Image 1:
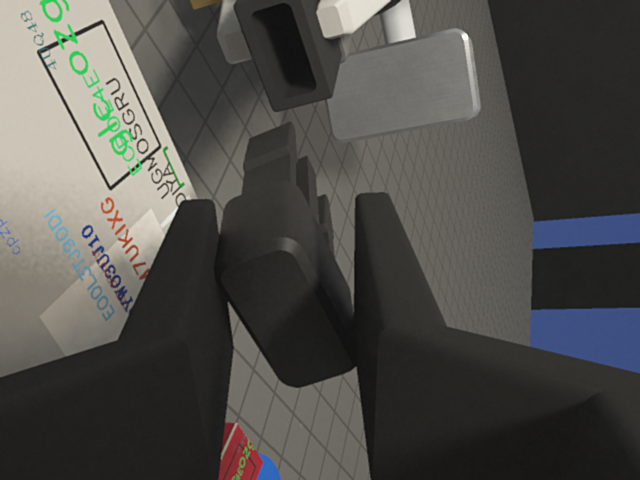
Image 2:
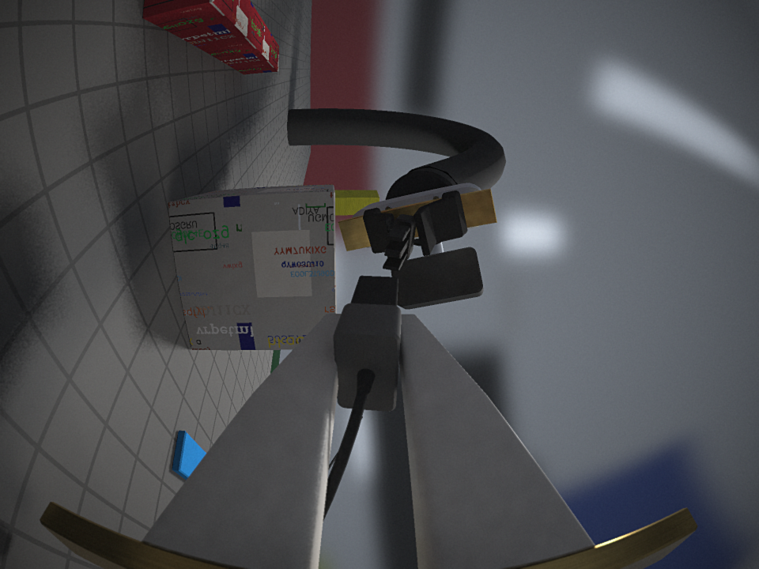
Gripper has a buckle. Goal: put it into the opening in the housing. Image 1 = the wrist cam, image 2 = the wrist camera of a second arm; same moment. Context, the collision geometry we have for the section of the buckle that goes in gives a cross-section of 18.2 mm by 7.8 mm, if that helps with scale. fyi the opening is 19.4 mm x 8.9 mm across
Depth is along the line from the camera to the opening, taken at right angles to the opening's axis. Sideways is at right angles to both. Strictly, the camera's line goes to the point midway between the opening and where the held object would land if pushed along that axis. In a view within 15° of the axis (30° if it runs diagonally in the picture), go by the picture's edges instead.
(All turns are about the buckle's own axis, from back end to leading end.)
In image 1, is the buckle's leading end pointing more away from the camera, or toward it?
Away

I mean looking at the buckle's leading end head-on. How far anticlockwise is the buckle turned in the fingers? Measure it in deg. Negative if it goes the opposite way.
-21

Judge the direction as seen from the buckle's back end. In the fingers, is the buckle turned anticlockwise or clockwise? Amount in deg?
Anticlockwise, 21 degrees

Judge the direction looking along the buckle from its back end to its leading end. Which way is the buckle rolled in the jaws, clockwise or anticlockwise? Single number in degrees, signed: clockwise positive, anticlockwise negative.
-21
